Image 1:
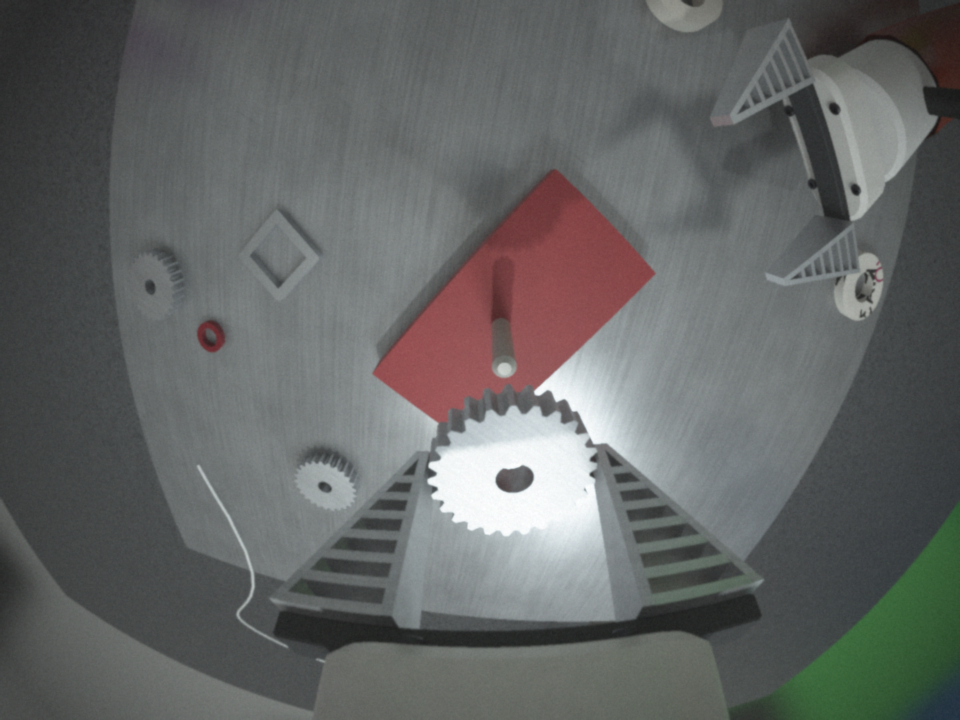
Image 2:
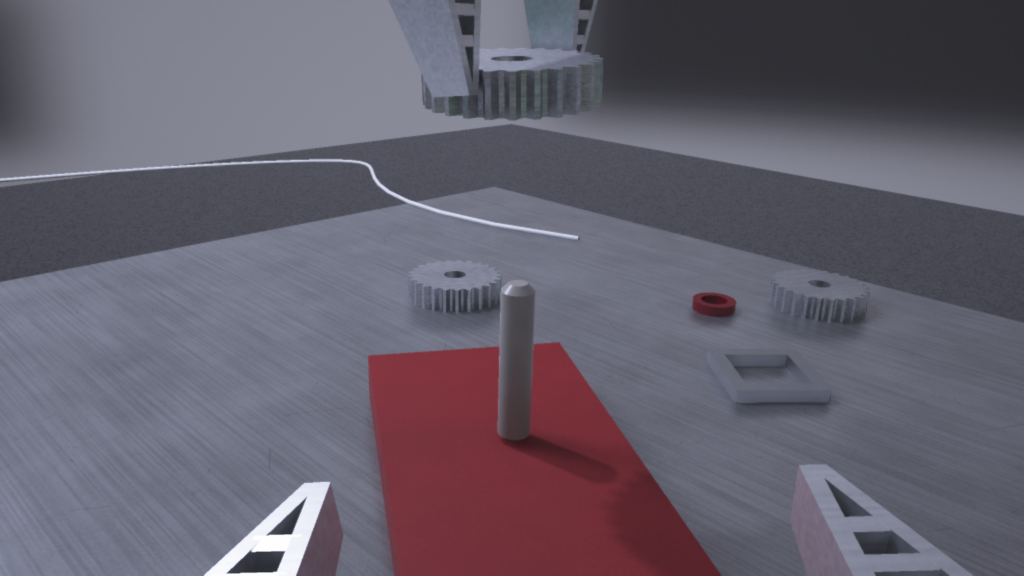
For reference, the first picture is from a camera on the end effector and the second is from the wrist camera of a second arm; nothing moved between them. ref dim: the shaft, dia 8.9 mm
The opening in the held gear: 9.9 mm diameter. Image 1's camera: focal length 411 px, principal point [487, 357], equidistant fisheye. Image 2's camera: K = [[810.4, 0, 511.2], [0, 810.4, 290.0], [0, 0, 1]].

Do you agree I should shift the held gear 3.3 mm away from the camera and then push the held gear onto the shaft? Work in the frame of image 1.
No. That move goes the wrong way. Tilt the held gear's rear end 4° left, pivoting on its leading end. Shift the held gear 3.3 mm towards the camera. Then push it straight on.
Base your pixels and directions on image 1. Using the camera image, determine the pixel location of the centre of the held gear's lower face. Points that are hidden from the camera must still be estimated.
[510, 454]
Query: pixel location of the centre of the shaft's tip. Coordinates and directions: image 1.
[504, 369]
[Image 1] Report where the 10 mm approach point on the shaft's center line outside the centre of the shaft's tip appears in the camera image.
[505, 382]
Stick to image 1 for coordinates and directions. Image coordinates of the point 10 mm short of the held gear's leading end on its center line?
[514, 478]
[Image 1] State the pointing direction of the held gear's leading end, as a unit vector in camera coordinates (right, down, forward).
[-0.06, -0.41, 0.91]
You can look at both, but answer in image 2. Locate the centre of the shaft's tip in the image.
[518, 283]
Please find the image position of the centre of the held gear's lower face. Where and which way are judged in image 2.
[512, 102]
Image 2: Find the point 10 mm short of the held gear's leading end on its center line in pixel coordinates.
[511, 59]
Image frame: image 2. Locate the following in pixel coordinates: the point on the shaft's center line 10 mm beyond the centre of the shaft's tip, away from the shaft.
[519, 245]
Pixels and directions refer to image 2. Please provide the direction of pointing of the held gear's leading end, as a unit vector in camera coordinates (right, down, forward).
[0.01, 0.92, 0.39]
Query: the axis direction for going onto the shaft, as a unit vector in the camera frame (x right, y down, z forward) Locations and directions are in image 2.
[-0.03, 0.94, 0.34]
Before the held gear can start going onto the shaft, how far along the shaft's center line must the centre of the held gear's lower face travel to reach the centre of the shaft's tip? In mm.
44.9 mm
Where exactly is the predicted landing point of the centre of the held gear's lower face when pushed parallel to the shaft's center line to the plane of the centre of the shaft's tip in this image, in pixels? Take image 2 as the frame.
[507, 280]
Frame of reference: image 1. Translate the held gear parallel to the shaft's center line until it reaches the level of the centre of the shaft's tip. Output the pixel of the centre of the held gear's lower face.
[504, 377]
